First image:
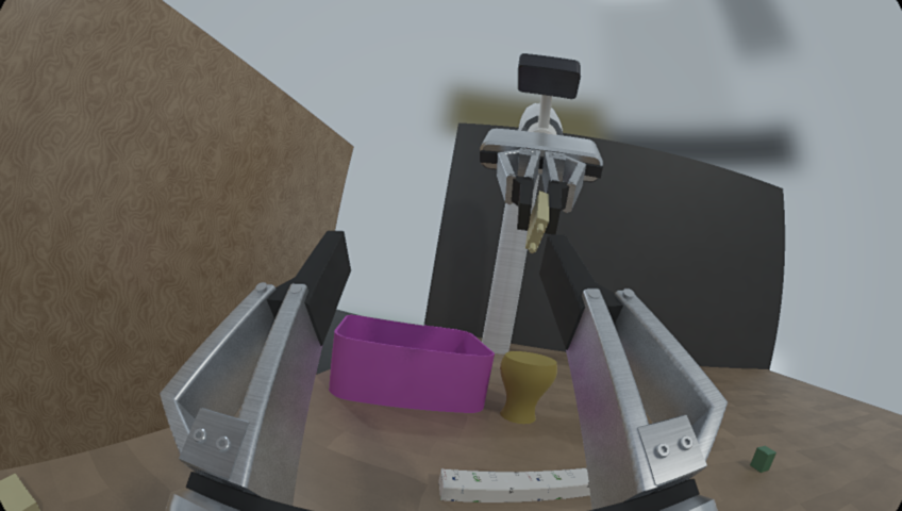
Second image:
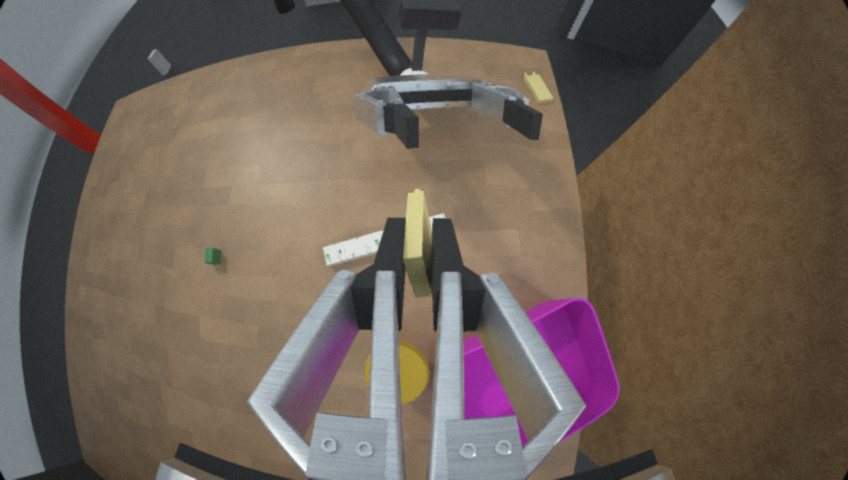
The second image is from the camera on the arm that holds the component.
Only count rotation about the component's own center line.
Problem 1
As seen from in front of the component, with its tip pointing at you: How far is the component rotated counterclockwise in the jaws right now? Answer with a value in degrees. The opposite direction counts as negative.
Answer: -12

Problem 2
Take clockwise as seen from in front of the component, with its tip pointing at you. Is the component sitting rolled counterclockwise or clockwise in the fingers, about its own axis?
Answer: Clockwise

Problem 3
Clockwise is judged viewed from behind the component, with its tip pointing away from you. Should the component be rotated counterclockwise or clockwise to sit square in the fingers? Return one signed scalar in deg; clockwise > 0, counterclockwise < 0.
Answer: 12

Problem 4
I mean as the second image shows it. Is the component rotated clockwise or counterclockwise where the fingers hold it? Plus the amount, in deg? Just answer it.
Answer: Counterclockwise, 12°
